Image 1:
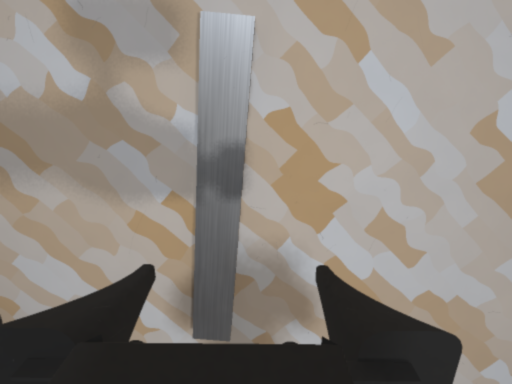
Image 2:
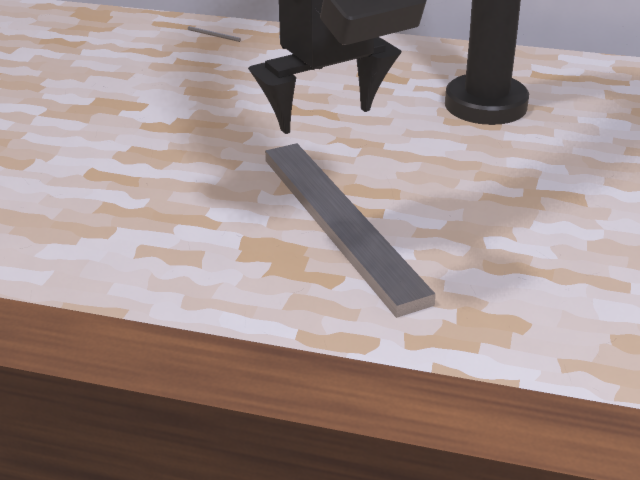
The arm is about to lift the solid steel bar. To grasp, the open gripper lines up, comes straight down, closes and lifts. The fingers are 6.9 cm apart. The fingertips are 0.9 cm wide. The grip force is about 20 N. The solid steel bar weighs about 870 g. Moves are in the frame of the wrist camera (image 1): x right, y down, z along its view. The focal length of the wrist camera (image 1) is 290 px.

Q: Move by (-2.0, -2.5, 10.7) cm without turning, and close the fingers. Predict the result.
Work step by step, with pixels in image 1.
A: Open fingertips: (176, 204) and (263, 204)
Their height above the table: 0.7 cm
Way in: clear.
The fingers overlap it by 0.5 cm from their tips.
Width at the pads: 3.5 cm
Once gripped, the pads press on it about 5° from head-on.
Weight: about 870 g
Center of mass: (219, 204), 0.2 cm horizontally from the middle of where it's gripped
The pads can hold that.
Answer: It's held firmly, and lifts cleanly.

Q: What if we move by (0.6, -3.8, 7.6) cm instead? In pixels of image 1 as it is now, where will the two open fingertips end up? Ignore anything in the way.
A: (201, 186) and (301, 186)

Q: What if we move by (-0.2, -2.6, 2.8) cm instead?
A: (168, 208) and (299, 209)

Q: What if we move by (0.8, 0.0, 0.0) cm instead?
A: (173, 271) and (333, 272)

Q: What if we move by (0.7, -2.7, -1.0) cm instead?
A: (162, 210) and (338, 211)

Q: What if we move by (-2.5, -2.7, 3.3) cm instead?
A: (129, 205) and (256, 206)

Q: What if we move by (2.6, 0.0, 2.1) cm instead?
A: (221, 260) and (359, 261)

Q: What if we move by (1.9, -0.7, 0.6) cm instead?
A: (202, 253) and (355, 254)
